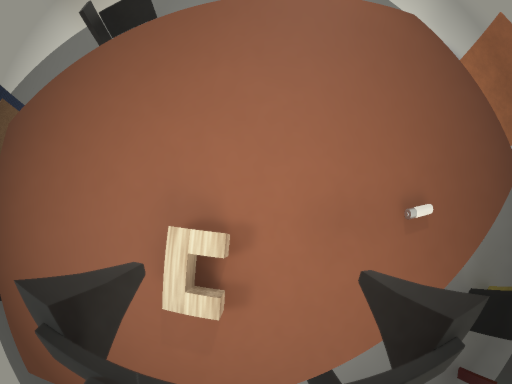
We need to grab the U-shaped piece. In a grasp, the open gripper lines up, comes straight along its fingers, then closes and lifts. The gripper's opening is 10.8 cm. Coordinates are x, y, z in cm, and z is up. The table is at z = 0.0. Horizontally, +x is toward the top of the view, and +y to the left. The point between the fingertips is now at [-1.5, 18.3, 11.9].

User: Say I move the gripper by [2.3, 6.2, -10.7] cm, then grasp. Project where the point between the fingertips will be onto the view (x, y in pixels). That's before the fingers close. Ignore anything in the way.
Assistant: [191, 235]

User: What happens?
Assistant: It's held firmly, and lifts cleanly.
